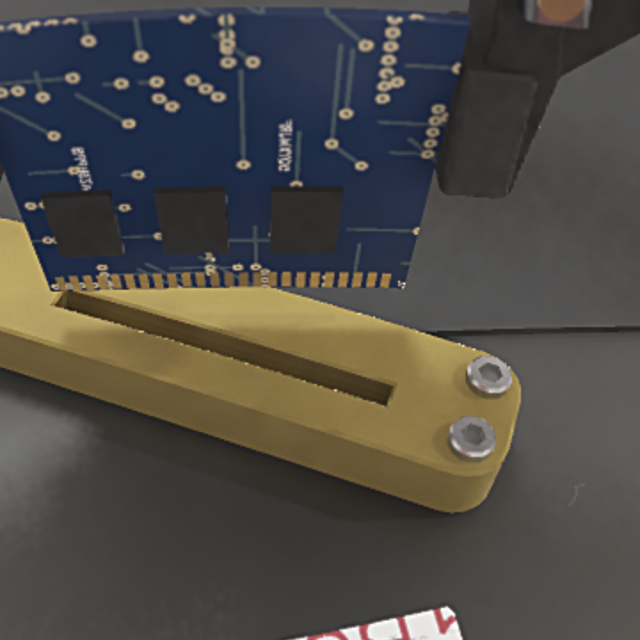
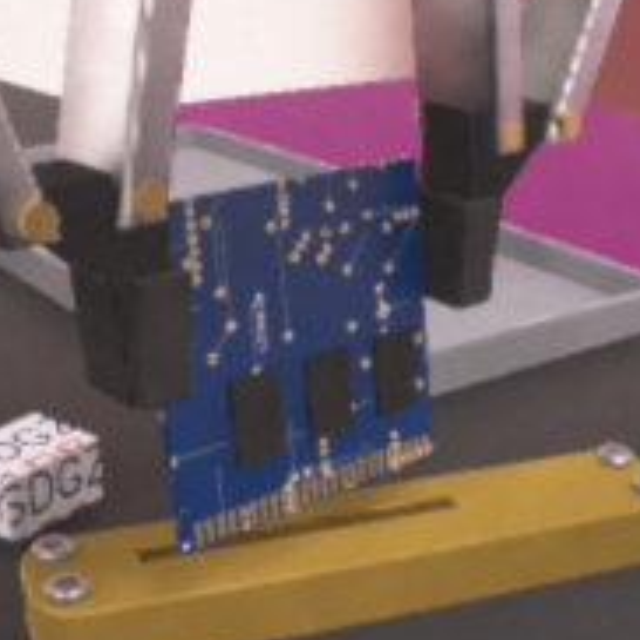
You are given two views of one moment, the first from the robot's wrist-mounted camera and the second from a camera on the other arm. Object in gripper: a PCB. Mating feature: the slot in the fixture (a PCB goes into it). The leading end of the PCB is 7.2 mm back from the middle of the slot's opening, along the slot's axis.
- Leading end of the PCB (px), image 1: [226, 283]
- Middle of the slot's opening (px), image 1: [216, 340]
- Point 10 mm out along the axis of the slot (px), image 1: [213, 294]
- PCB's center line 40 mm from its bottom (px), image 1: [211, 76]
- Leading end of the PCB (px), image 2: [315, 500]
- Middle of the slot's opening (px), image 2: [302, 526]
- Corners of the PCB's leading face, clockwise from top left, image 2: [181, 551], [423, 454], [430, 455], [188, 554]
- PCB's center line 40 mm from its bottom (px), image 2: [292, 239]
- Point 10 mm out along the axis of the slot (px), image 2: [303, 470]
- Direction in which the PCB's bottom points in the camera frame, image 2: [0.07, 0.94, 0.33]
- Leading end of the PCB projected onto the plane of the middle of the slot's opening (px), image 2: [314, 541]
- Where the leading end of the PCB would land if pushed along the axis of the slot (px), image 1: [227, 316]
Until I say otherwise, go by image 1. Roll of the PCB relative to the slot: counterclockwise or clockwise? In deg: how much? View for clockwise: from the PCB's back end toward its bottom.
Counterclockwise, 21°
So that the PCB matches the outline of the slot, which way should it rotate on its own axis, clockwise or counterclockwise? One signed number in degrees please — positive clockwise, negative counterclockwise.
21
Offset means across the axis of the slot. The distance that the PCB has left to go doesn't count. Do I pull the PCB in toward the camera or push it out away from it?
Pull it in toward the camera, 4.6 mm.
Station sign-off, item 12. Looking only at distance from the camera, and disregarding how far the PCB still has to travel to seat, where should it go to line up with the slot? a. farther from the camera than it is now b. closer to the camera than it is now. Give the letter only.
b
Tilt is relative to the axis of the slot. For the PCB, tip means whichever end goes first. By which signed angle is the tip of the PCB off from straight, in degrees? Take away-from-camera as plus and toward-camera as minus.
+9°
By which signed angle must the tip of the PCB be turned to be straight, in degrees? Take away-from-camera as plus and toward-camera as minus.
-9°
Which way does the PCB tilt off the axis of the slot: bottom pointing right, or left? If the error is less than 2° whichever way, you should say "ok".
ok
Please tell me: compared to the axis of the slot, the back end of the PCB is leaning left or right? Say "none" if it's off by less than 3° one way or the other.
none
